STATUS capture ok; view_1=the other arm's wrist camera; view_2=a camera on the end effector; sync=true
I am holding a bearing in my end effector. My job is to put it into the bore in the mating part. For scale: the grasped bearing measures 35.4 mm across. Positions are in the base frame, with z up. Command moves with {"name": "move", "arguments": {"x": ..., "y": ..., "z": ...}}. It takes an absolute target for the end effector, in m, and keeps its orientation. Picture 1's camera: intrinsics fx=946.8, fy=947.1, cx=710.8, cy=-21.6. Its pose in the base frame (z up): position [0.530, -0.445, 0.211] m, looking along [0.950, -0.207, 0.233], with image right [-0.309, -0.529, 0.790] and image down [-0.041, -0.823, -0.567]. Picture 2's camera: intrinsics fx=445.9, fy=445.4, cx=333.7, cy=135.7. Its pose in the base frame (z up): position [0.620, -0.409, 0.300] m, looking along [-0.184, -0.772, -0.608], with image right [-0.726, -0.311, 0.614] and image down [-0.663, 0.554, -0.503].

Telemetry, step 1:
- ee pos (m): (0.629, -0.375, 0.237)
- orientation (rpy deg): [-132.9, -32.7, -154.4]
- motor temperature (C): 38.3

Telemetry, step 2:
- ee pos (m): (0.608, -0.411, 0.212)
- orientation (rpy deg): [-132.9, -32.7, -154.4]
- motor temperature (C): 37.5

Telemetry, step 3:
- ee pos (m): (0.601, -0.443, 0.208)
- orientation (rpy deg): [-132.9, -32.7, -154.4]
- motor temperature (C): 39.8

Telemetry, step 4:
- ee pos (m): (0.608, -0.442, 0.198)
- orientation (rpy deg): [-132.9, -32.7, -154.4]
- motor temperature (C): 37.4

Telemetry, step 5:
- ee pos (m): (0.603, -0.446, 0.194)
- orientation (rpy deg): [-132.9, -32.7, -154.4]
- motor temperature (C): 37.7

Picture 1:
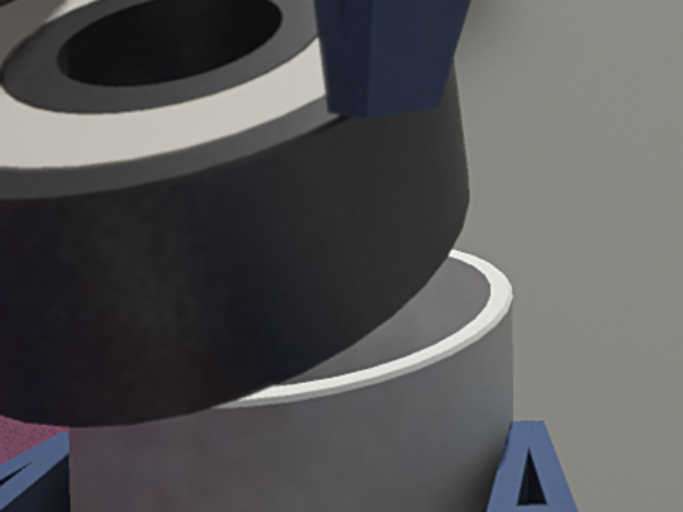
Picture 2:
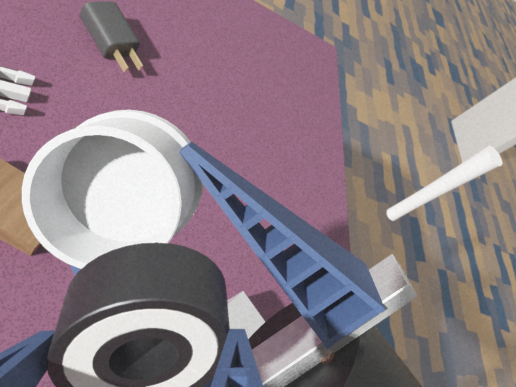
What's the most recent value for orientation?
[-132.9, -32.7, -154.4]
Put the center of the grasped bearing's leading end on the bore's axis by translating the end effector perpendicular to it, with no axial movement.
{"name": "move", "arguments": {"x": 0.628, "y": -0.448, "z": 0.197}}
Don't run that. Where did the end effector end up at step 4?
(0.608, -0.442, 0.198)
